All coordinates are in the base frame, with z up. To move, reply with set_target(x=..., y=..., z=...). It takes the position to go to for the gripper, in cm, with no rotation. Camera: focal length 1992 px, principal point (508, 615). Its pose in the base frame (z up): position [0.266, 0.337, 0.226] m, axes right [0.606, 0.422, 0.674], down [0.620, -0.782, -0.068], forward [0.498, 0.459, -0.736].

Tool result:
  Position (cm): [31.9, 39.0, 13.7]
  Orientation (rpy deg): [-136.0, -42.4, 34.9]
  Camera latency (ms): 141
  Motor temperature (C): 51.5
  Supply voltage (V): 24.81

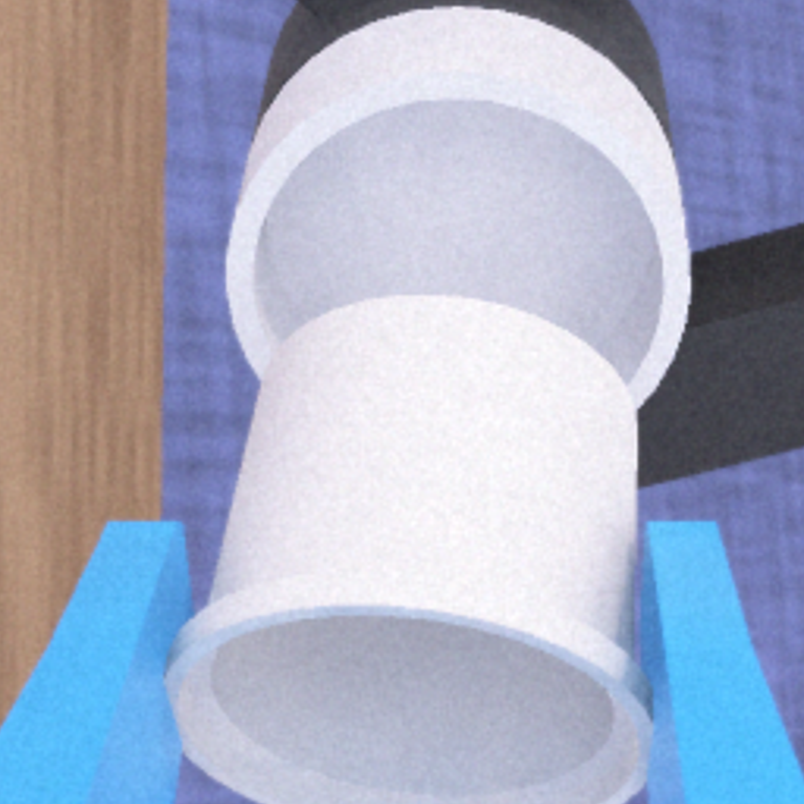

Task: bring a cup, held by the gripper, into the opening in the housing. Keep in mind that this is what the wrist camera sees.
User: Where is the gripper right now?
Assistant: [31.9, 39.0, 13.7]
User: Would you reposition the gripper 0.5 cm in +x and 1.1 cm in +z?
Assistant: set_target(x=32.4, y=39.0, z=14.8)
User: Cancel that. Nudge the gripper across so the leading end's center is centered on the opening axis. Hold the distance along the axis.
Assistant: set_target(x=31.6, y=39.1, z=13.9)
